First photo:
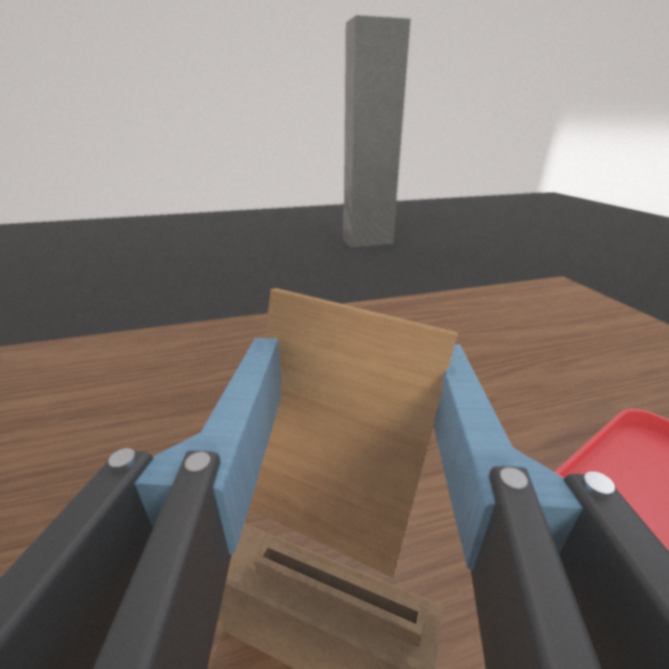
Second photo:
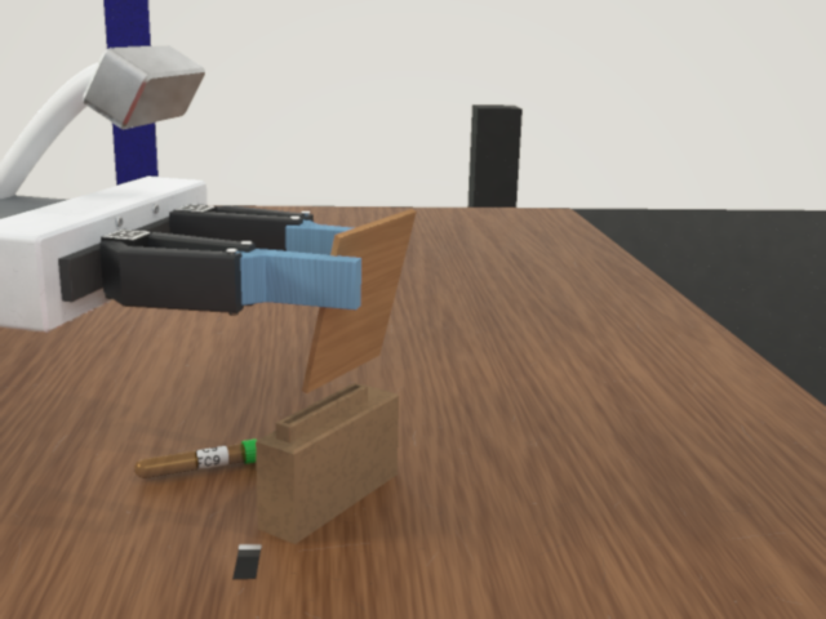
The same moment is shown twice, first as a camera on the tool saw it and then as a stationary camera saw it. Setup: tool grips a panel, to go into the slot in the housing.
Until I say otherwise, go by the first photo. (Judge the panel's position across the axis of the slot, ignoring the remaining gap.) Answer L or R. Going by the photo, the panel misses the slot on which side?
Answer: L
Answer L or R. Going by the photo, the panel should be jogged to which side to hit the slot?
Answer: R
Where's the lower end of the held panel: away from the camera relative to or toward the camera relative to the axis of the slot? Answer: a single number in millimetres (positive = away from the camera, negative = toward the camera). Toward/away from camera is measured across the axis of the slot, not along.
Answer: +8.0
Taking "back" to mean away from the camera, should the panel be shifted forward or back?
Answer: forward
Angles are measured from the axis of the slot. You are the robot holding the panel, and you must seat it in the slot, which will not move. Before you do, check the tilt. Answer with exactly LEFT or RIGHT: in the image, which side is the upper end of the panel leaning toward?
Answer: RIGHT
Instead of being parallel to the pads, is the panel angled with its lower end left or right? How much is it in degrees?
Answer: 8° left
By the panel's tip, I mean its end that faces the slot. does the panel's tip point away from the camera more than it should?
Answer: no
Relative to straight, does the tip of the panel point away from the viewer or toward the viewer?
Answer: toward
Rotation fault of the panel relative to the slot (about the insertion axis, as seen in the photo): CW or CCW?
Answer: CW
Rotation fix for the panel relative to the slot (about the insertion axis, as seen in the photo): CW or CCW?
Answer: CCW
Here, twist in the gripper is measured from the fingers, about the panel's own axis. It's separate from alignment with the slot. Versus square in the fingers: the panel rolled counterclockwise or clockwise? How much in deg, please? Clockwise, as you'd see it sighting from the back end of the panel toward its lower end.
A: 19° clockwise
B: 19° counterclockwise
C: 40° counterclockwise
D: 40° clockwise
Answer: A
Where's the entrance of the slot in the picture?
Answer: (335, 582)
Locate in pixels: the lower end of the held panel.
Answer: (315, 537)
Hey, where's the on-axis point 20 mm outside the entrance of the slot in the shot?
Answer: (335, 550)
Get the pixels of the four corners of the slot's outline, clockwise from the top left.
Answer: (267, 547), (418, 611), (416, 624), (262, 556)
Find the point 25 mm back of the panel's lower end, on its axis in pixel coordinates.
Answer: (326, 478)
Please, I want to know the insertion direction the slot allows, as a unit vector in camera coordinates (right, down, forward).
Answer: [0.00, 0.86, 0.50]
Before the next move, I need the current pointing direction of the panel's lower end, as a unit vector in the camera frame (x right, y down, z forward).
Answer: [-0.16, 0.95, 0.28]
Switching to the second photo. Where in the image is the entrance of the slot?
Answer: (324, 403)
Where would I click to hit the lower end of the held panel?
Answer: (342, 372)
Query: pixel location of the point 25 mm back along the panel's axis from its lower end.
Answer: (352, 330)
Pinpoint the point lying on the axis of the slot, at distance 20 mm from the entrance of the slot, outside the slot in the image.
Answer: (323, 366)
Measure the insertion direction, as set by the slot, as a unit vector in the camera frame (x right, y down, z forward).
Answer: [-0.03, 0.95, 0.30]
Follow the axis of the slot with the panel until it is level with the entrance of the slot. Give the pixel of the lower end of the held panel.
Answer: (342, 399)
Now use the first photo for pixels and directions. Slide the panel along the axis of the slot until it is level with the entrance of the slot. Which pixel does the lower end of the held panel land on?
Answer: (317, 560)
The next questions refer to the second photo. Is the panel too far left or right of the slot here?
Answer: right
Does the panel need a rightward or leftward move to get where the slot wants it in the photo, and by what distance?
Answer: Leftward, 9.3 mm
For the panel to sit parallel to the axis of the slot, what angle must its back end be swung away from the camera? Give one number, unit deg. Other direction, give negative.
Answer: +13
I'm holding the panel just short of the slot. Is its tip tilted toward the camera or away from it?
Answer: Away from the camera.
